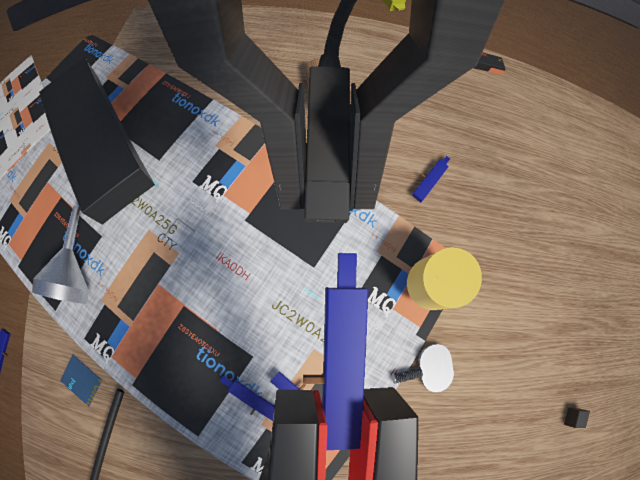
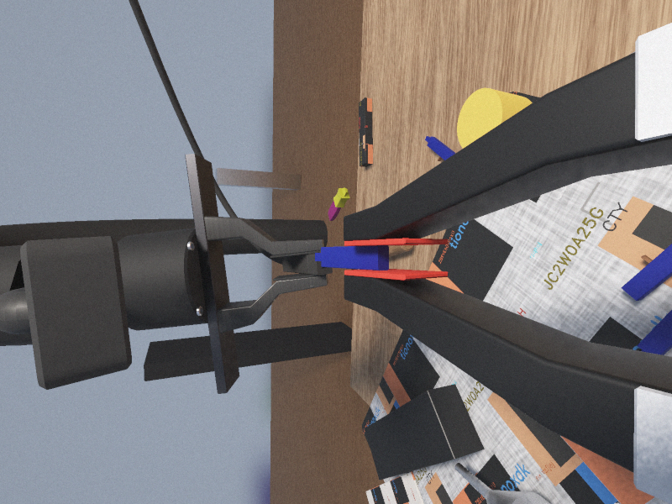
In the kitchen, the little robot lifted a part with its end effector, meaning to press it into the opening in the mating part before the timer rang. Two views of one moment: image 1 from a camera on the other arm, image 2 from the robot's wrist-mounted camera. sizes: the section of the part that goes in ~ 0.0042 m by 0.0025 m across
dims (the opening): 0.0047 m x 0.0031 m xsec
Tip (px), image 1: (347, 252)
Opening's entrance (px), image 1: (326, 220)
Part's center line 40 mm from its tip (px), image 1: (341, 413)
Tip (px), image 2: (317, 256)
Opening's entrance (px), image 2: (324, 263)
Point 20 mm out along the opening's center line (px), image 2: (346, 265)
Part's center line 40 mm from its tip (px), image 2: (367, 257)
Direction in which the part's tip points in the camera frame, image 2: [-0.55, -0.01, 0.83]
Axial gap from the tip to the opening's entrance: 8.4 mm
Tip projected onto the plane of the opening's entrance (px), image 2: (308, 256)
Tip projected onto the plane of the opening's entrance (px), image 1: (347, 217)
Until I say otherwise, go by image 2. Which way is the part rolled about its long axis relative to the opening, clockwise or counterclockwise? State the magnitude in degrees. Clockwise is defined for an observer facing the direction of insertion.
Can't tell exactly from this view: probably between 35° clockwise and 0°. A closer look or another angle would help.
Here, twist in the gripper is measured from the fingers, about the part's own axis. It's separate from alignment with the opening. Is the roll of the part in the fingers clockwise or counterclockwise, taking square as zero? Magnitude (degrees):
Unclear from this view: probably between 14° clockwise and 22° counterclockwise. I'd look again from closer, or from another side.
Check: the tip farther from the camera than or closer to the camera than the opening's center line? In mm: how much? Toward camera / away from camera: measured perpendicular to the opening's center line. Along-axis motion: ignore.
Closer, 9.8 mm
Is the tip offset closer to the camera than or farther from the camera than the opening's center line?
Closer
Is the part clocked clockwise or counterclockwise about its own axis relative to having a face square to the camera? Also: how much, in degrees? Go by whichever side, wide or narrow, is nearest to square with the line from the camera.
Unclear from this view: probably between 20° clockwise and 15° counterclockwise. I'd look again from closer, or from another side.
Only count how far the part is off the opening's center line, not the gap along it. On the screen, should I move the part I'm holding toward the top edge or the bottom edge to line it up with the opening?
bottom
